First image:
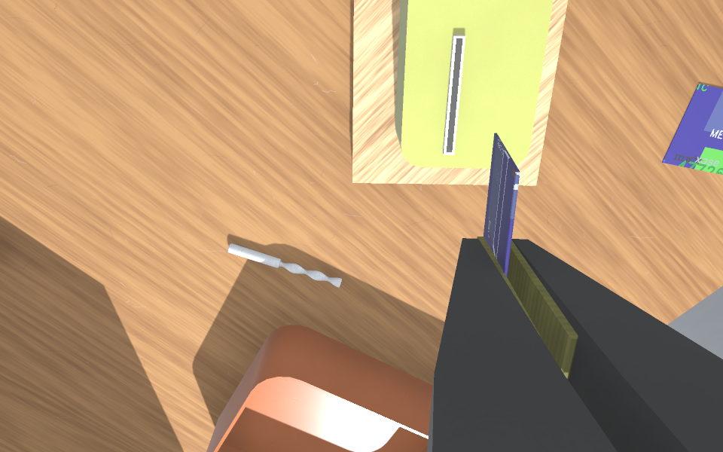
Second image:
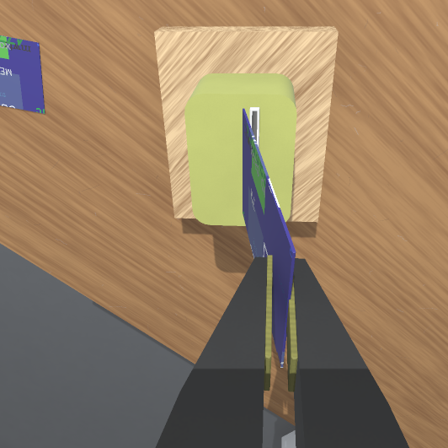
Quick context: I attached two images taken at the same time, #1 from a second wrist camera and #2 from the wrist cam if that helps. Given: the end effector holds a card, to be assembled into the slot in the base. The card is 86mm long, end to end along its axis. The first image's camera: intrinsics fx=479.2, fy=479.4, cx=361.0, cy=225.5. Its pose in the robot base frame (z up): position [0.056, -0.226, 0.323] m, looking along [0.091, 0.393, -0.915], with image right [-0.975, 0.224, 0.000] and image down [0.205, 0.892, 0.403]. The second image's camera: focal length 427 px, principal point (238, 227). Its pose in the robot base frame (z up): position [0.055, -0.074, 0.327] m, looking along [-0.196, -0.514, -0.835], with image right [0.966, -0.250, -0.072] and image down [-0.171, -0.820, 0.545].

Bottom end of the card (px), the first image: (487, 204)
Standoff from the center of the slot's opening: 76 mm
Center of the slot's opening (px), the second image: (254, 154)
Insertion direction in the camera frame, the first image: [0.00, -0.40, 0.92]
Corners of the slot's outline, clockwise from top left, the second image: (252, 110), (257, 110), (256, 193), (251, 193)
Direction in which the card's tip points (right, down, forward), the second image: [-0.14, -0.64, 0.75]
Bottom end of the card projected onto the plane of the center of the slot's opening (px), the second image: (251, 111)

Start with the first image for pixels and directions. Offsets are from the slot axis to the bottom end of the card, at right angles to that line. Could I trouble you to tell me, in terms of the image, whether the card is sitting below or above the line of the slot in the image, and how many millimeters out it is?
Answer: Below, 28 mm

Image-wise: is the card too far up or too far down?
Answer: Too far down

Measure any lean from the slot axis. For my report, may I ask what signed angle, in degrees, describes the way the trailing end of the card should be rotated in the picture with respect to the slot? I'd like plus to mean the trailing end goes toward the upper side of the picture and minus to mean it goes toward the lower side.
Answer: -7°

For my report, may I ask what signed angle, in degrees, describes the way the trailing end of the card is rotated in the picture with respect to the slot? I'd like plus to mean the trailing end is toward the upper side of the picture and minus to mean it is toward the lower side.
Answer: +7°
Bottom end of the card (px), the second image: (243, 164)
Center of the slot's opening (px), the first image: (454, 98)
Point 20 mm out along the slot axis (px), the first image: (461, 104)
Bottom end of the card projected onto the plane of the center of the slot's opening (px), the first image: (453, 152)
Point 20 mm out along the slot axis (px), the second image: (252, 168)
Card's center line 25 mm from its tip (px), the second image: (252, 197)
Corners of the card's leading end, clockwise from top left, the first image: (493, 136), (496, 136), (482, 267), (479, 266)

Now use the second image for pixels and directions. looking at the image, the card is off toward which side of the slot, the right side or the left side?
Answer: the left side

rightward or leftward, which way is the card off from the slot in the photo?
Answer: leftward

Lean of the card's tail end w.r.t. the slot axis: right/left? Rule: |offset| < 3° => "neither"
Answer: Right

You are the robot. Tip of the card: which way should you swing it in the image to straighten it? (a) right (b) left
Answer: a
